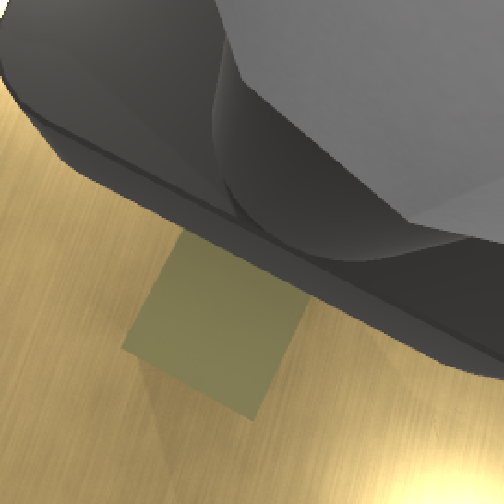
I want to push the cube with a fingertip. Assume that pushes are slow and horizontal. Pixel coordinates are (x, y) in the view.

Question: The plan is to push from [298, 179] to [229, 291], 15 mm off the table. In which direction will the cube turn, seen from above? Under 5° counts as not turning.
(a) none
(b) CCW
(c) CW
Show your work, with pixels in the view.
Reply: In the view, it goes mostly down.
The center of mass is at [215, 314].
The push's line passes through the center of mass.
Pushing down, through the center of mass, slides it with almost no turn.
Answer: a
